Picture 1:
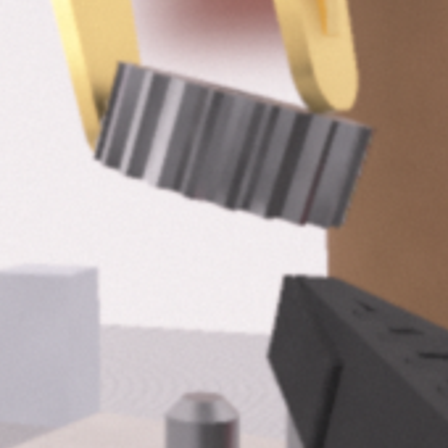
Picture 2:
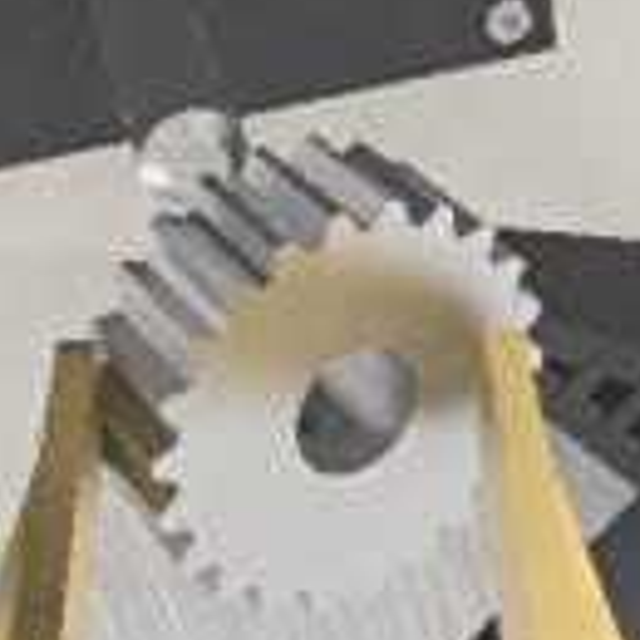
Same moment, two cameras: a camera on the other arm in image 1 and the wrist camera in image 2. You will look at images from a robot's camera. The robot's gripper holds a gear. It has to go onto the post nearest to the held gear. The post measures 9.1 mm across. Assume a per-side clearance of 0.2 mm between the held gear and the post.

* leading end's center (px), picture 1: (216, 189)
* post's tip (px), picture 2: (199, 171)
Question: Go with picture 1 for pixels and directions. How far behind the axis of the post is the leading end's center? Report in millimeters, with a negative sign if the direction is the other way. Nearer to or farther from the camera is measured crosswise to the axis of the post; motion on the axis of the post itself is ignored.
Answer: 0.4
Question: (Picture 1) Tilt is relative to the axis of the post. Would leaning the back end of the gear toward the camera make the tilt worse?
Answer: Yes
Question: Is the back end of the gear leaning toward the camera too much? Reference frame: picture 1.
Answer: Yes
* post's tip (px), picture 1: (202, 396)
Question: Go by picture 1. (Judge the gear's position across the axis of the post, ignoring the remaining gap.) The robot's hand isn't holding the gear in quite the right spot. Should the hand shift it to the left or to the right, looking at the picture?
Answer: It should shift it to the left.
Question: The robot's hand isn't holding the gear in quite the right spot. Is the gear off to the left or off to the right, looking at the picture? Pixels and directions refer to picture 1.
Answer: It's off to the right.
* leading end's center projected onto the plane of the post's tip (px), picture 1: (214, 396)
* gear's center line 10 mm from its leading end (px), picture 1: (241, 105)
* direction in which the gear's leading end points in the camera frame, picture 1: [-0.24, 0.94, 0.26]
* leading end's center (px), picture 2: (276, 334)
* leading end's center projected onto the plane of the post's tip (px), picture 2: (211, 157)
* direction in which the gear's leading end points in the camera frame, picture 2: [-0.54, -0.26, 0.80]
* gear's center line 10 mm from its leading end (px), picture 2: (346, 401)
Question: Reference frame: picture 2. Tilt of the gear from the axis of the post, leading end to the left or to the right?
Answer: left
